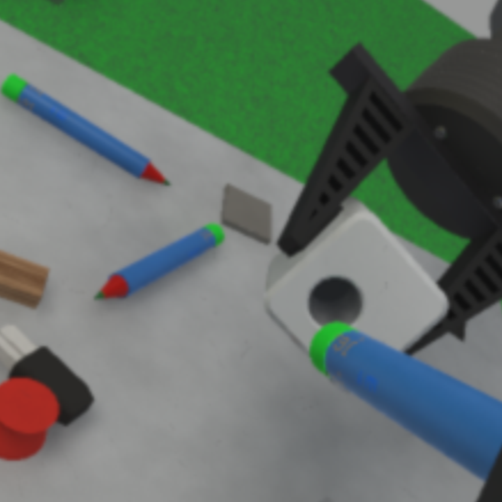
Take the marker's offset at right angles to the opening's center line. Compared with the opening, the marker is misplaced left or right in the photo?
Left
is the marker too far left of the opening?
yes
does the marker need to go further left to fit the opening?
no
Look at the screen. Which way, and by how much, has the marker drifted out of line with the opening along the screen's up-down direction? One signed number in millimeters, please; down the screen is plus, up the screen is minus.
-2 mm
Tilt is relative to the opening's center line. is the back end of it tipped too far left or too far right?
right
